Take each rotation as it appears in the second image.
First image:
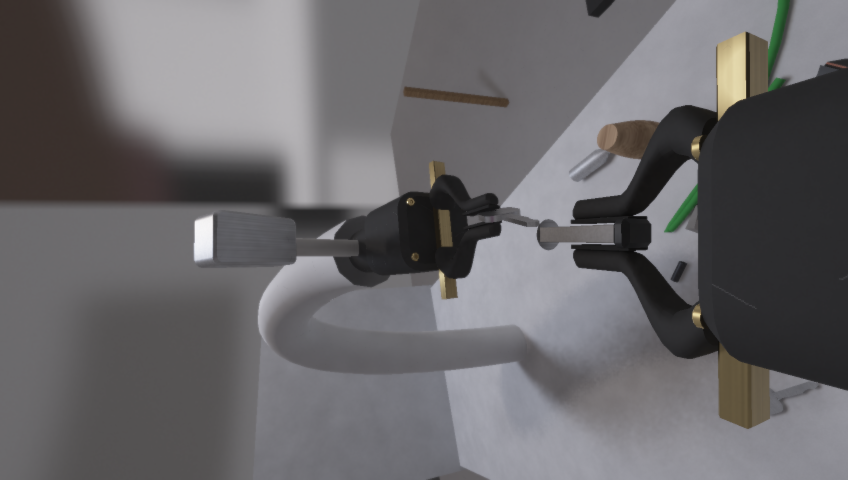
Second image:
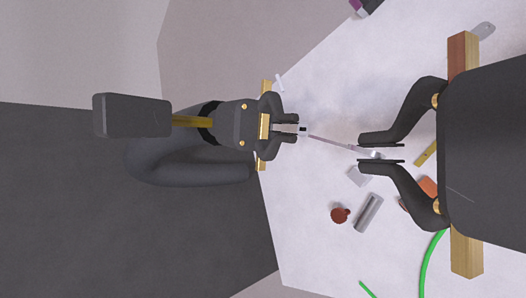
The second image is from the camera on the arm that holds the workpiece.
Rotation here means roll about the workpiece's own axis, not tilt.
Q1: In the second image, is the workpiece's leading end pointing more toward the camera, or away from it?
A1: Away
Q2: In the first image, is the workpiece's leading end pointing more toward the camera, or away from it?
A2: Toward
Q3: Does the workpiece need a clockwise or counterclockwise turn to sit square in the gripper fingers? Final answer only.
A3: Counterclockwise
